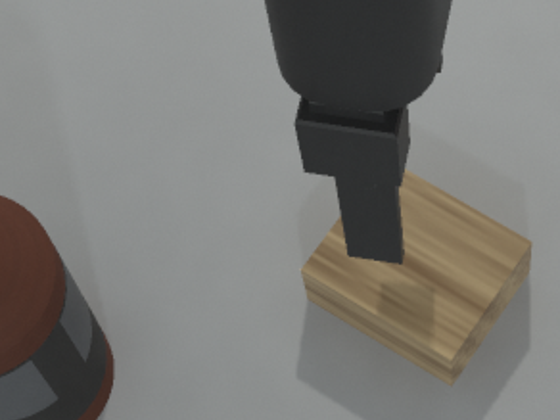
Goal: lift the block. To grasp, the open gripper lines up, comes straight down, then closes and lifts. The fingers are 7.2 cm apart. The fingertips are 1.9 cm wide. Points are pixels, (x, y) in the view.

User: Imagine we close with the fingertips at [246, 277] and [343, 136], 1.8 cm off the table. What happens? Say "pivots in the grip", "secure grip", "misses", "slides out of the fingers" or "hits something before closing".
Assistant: misses
